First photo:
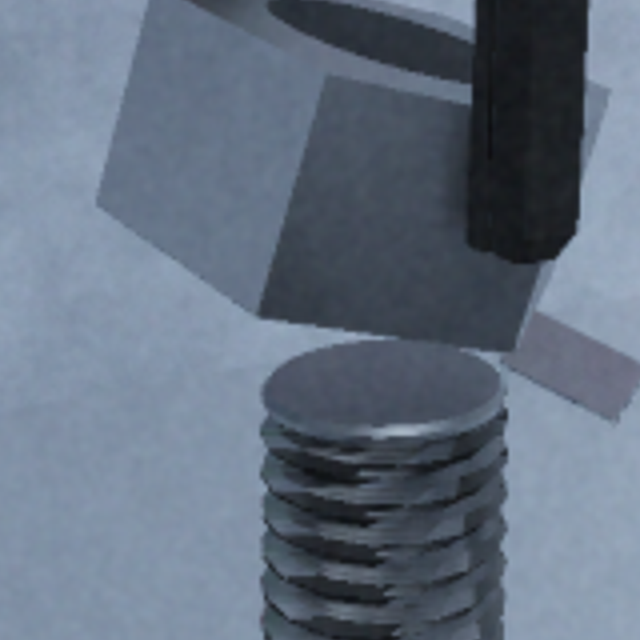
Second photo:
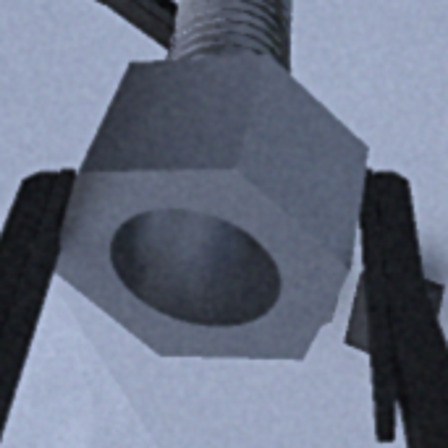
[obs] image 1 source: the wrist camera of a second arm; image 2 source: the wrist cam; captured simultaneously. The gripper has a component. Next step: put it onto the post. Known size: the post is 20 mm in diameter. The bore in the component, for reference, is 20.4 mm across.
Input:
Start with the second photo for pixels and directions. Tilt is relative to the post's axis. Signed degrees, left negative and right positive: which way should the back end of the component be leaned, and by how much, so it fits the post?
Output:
+9.0°

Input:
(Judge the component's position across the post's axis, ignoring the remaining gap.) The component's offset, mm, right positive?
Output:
1.9 mm

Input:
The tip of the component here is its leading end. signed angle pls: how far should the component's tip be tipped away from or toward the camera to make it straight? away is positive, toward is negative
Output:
+13.1°

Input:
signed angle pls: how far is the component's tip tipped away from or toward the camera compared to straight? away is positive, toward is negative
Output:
-13.1°

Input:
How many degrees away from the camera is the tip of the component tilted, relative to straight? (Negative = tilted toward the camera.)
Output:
-13.1°

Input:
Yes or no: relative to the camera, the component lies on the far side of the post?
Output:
No
